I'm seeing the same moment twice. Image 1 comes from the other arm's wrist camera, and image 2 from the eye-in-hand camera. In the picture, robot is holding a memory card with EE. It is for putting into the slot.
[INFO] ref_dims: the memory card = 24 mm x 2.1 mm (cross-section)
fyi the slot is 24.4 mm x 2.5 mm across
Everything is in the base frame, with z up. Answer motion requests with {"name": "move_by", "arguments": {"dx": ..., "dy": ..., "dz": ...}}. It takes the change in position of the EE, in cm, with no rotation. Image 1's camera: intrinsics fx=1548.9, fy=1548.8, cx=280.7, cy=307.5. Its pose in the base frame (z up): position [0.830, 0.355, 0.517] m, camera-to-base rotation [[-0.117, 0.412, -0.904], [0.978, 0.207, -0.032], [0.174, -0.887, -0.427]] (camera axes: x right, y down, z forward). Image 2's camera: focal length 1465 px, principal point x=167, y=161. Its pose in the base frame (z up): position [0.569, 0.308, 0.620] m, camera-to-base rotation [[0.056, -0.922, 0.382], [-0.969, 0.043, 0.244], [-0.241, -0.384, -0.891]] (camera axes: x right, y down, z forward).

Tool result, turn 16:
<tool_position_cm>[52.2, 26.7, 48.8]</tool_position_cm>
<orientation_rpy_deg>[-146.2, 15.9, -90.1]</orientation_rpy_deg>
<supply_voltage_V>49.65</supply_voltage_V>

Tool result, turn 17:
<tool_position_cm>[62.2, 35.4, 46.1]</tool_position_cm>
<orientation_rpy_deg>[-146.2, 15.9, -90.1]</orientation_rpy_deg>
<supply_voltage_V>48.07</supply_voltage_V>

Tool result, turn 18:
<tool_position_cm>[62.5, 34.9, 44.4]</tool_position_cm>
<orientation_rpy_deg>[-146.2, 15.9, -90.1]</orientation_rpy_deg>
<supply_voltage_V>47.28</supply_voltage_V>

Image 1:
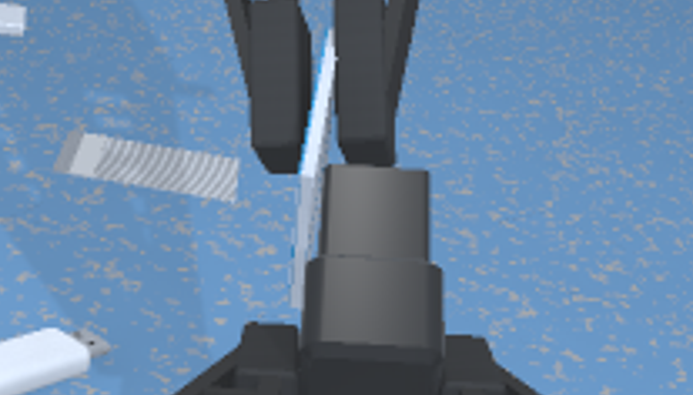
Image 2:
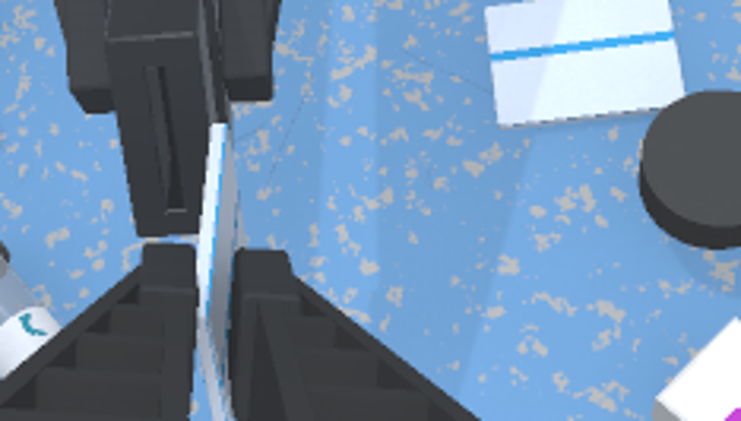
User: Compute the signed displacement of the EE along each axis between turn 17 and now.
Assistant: [0.3, -0.5, -1.7]

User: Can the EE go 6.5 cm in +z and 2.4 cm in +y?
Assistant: {"name": "move_by", "arguments": {"dx": 0.0, "dy": 2.4, "dz": 6.5}}

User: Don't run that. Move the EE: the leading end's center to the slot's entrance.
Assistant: {"name": "move_by", "arguments": {"dx": 0.5, "dy": 0.9, "dz": 0.3}}
